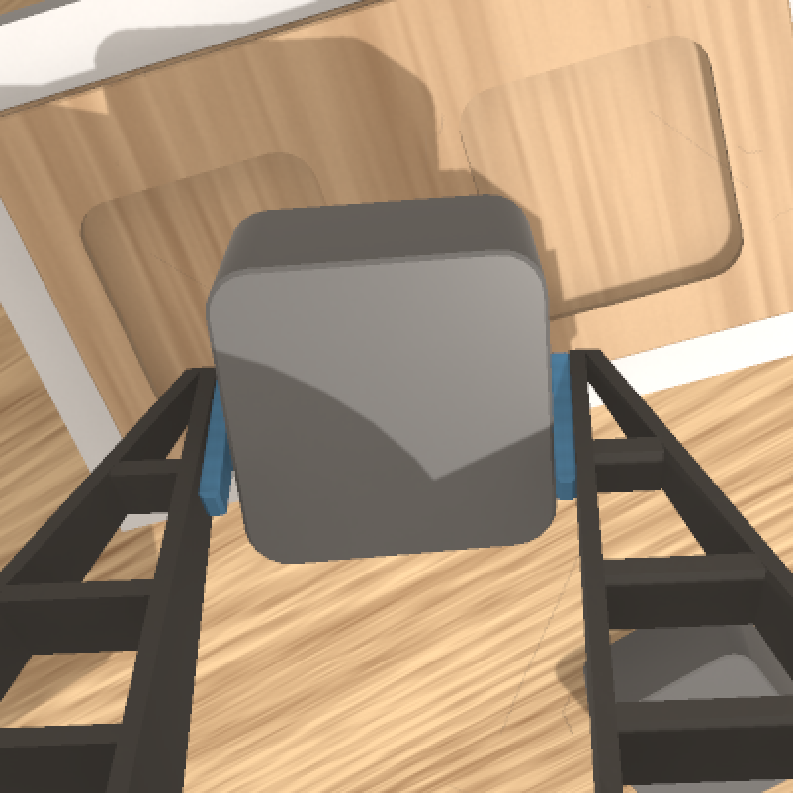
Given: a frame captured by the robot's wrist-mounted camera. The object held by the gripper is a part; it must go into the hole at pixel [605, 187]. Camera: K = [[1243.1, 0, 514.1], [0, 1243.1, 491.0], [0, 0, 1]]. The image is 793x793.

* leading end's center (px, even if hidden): [392, 342]
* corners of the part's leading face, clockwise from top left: [228, 215], [524, 194], [537, 454], [272, 476]
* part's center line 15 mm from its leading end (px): [390, 393]
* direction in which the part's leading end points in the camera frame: [-0.08, -0.48, 0.87]
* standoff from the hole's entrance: 37 mm
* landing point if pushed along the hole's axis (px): [403, 239]
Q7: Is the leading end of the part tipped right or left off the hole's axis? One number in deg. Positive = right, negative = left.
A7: -2
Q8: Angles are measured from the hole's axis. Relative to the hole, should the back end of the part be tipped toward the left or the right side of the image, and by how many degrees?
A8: Toward the left side, 2 degrees
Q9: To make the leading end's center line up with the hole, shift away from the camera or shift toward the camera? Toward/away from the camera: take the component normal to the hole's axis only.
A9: toward
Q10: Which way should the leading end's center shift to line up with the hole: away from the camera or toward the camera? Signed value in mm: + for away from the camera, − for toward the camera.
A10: -5
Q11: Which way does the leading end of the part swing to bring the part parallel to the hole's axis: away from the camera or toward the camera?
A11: toward
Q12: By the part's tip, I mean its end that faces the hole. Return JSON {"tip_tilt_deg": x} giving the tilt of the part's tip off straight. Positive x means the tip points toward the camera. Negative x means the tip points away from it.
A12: {"tip_tilt_deg": -2}
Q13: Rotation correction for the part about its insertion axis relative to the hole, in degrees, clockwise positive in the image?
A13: -13
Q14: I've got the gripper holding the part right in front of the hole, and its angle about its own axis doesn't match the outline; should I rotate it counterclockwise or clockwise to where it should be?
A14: Rotate it 13° counterclockwise.
